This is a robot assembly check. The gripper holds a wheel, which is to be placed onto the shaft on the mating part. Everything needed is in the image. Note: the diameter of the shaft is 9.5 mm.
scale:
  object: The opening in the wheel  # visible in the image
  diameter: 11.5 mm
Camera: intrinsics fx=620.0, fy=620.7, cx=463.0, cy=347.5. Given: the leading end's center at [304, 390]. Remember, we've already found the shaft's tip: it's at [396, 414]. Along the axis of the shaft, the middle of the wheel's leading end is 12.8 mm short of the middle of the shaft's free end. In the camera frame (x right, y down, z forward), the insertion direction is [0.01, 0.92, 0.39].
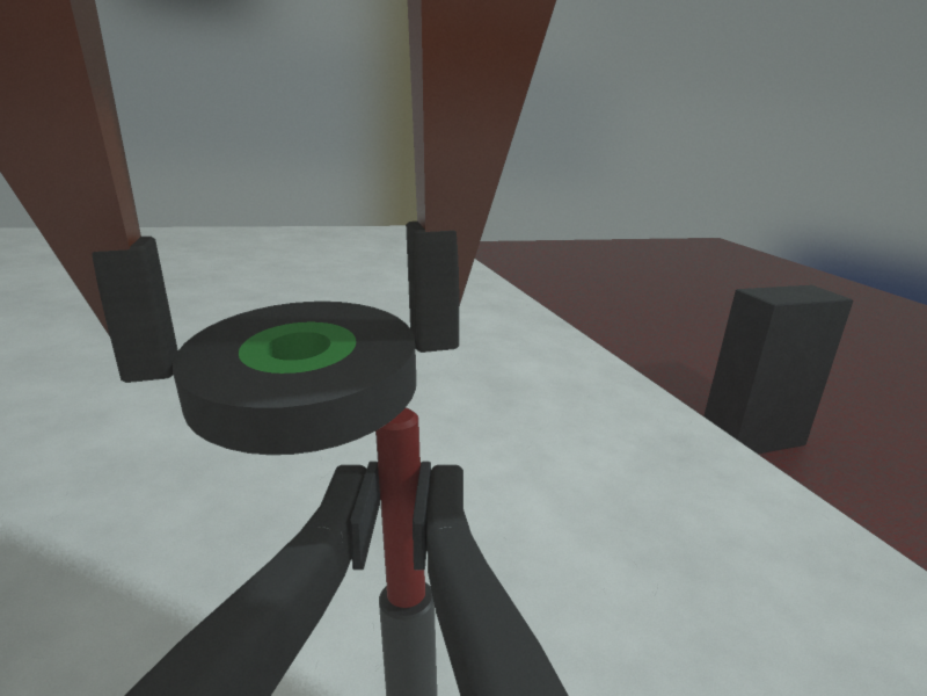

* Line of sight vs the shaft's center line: 61°
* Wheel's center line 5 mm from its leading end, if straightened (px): [301, 365]
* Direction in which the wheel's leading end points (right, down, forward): [0.00, 0.89, 0.45]
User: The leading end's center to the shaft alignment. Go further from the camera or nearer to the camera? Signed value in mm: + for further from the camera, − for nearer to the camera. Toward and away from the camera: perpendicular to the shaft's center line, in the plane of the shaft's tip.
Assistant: 10
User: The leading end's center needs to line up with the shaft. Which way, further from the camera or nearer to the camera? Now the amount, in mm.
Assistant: 10 mm further
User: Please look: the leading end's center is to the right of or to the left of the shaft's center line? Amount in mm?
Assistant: 18 mm left
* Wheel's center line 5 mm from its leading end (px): [301, 366]
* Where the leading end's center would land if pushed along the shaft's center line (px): [311, 448]
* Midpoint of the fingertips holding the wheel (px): [300, 356]
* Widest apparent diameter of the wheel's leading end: 234 px
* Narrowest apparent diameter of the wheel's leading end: 113 px
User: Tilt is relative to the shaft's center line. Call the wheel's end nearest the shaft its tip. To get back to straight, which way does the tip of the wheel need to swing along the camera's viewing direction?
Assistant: Toward the camera
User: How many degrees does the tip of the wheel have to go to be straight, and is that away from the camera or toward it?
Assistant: 3°, toward the camera
